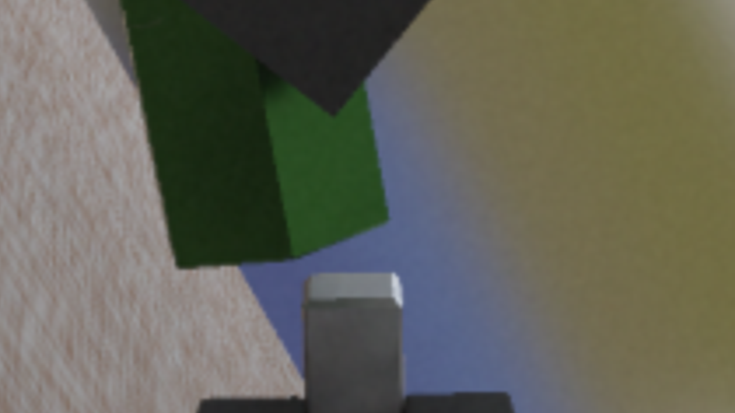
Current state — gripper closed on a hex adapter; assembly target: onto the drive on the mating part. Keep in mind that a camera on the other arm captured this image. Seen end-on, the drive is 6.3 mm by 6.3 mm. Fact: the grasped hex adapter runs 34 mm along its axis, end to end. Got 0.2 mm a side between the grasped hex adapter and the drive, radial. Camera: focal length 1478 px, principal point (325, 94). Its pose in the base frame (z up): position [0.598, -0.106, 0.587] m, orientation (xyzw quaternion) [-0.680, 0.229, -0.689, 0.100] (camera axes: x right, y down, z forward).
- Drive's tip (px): (351, 285)
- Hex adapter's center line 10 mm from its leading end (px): (247, 84)
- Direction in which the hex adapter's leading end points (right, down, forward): [0.18, 0.97, 0.15]
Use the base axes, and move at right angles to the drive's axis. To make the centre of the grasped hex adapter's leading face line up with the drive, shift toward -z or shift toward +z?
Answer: +z
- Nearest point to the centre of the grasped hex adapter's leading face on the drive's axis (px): (350, 237)
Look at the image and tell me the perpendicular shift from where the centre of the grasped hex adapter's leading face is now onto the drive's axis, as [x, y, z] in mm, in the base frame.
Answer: [-1.5, -2.0, 4.3]
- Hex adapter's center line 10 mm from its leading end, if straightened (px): (271, 82)
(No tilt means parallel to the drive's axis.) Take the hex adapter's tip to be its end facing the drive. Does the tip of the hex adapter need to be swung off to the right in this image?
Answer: No.
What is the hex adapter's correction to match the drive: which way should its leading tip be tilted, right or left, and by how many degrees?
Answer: Left, 9 degrees
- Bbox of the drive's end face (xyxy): [309, 272, 394, 299]
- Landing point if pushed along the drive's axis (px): (277, 281)
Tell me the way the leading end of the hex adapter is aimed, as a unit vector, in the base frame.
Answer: [-0.03, -0.96, -0.28]
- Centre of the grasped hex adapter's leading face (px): (276, 233)
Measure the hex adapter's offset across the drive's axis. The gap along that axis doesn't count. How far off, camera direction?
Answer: 1.4 mm too far from the camera.
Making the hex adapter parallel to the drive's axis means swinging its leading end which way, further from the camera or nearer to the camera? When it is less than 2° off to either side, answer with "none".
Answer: none
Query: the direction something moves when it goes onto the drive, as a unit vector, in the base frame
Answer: [0.00, -0.90, -0.43]
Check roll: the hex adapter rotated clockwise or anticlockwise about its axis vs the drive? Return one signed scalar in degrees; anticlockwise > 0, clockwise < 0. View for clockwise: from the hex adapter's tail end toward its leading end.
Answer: -19
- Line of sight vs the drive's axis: 73°
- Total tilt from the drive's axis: 9°
